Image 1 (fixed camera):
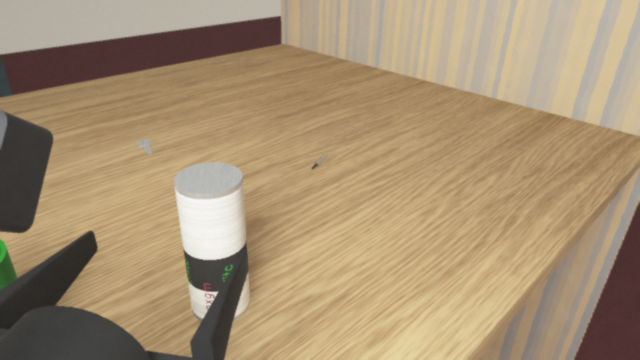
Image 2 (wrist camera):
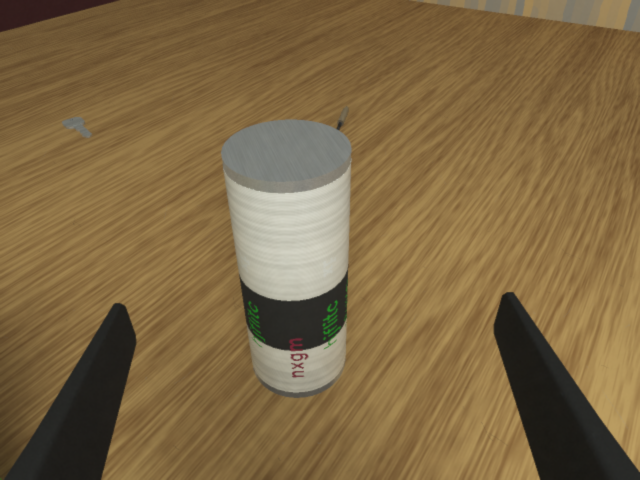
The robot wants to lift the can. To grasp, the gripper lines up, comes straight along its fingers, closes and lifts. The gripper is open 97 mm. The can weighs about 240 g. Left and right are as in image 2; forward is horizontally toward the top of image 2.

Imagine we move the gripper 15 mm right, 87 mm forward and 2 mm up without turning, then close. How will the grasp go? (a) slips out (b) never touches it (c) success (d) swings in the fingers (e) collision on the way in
e

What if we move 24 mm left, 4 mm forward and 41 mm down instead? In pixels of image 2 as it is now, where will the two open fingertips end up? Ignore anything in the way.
(90, 400) and (394, 391)

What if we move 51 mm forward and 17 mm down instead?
(182, 248) and (449, 241)

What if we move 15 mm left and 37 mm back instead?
(5, 456) and (474, 440)

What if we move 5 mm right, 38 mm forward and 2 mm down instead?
(183, 239) and (481, 231)

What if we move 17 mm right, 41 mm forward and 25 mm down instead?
(227, 284) and (499, 276)

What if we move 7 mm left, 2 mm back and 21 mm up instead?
(79, 266) and (488, 255)

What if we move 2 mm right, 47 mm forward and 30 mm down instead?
(192, 283) and (452, 276)
